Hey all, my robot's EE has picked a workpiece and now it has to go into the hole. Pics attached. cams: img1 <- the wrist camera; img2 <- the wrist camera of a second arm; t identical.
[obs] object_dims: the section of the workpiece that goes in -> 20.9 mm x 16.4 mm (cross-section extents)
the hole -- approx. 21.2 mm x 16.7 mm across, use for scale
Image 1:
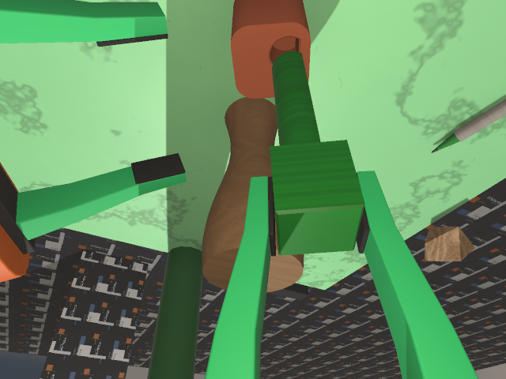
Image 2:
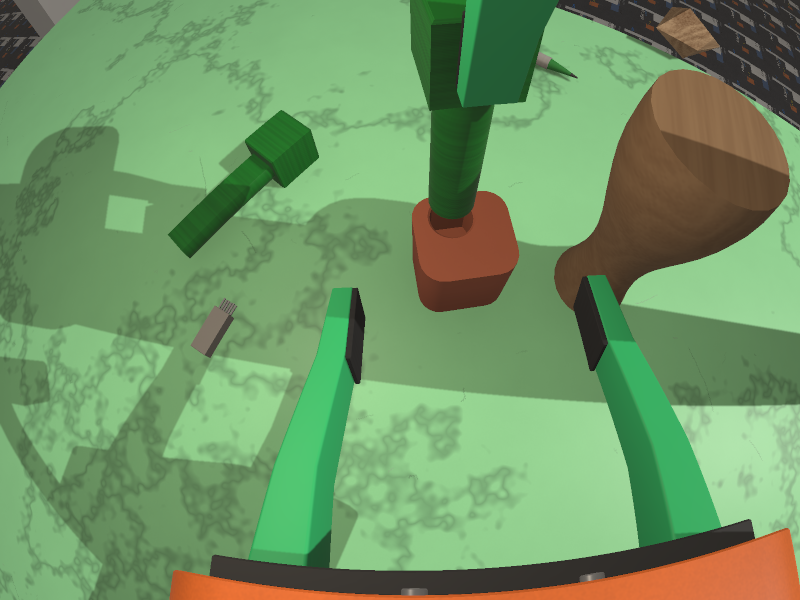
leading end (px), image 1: [290, 68]
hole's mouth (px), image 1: [288, 55]
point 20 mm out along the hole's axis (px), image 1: [290, 74]
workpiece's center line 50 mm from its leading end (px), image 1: [300, 129]
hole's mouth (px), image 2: [451, 216]
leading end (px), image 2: [451, 199]
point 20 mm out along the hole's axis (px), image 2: [454, 195]
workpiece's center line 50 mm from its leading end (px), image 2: [460, 124]
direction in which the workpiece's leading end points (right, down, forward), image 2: [0.04, 0.33, 0.94]
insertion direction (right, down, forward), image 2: [0.03, 0.31, 0.95]
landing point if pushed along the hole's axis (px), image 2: [449, 216]
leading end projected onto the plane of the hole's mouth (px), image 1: [288, 53]
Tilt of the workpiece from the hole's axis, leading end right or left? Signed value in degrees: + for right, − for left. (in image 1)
-1
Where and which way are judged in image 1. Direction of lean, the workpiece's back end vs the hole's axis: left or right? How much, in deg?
right, 1 degree
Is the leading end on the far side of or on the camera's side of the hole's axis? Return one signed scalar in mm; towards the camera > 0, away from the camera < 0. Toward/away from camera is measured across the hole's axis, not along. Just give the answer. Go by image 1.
1.1
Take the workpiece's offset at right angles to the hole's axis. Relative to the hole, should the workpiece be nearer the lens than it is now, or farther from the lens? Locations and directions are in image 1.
Farther
